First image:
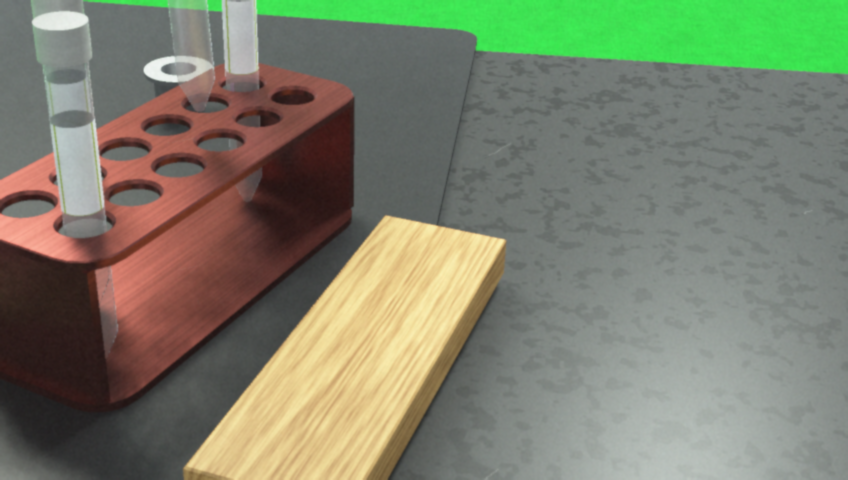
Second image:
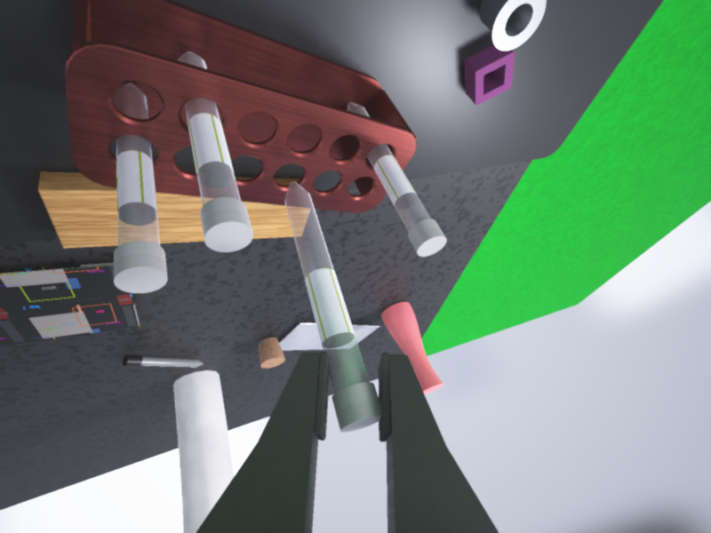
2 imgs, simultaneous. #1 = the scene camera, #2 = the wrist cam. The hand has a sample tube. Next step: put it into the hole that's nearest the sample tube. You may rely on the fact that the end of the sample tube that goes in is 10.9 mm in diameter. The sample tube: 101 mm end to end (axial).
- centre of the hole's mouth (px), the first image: (220, 139)
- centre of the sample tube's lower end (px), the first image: (199, 109)
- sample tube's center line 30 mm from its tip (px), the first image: (189, 16)
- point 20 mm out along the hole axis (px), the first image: (216, 78)
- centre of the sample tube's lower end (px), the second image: (293, 183)
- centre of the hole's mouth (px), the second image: (289, 177)
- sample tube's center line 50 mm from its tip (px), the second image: (320, 277)
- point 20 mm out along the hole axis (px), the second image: (301, 208)
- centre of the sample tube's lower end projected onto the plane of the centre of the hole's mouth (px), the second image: (287, 168)
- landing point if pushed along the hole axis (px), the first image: (201, 139)

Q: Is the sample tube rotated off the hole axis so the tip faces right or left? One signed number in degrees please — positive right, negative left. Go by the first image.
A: 3

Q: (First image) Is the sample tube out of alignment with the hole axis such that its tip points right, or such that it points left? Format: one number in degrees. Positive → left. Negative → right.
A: -3

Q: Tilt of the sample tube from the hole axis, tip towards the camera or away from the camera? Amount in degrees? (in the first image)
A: away, 3°
